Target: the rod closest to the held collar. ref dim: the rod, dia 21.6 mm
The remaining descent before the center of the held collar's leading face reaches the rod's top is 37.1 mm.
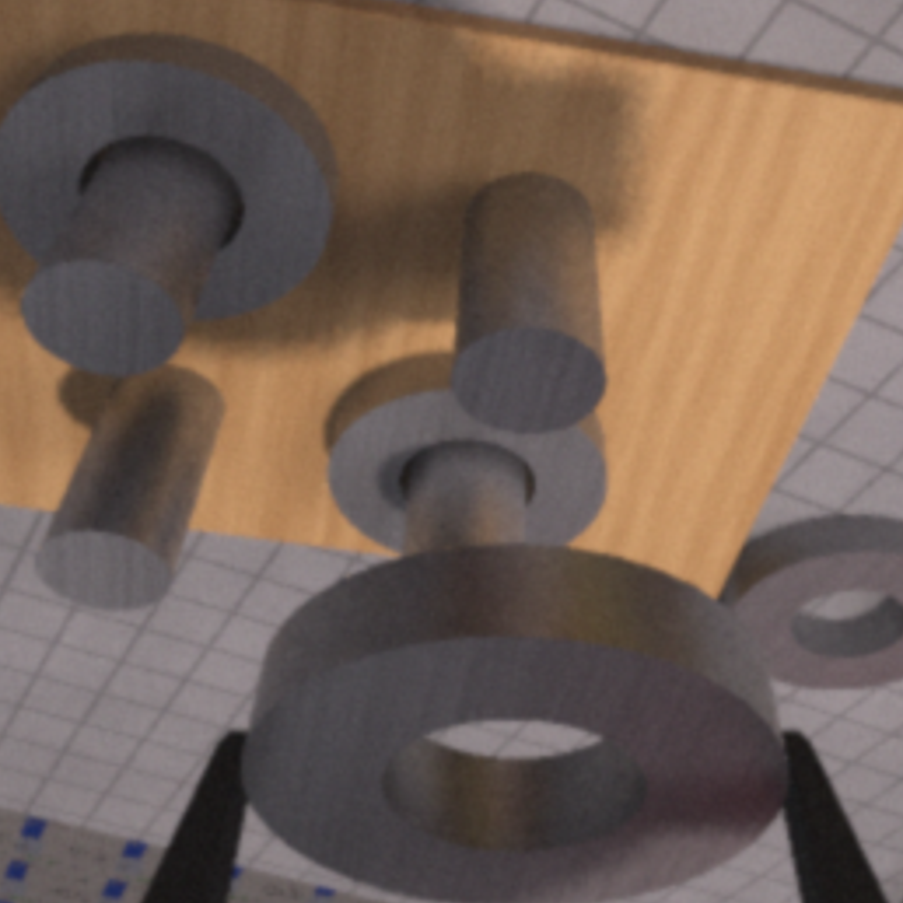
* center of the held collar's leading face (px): (515, 695)
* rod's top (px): (528, 382)
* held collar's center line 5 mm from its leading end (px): (514, 754)
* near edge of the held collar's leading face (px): (515, 541)
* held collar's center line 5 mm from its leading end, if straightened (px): (514, 754)
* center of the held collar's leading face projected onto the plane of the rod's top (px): (519, 382)

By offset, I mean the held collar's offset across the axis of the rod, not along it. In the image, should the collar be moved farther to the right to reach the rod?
Yes

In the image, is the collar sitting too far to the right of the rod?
No

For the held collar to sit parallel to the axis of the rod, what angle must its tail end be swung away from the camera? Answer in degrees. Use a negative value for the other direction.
0.0

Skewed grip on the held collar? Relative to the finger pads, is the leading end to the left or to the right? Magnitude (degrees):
right, 0.6°

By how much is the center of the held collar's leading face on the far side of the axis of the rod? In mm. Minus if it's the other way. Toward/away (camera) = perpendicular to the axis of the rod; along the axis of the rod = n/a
-0.1
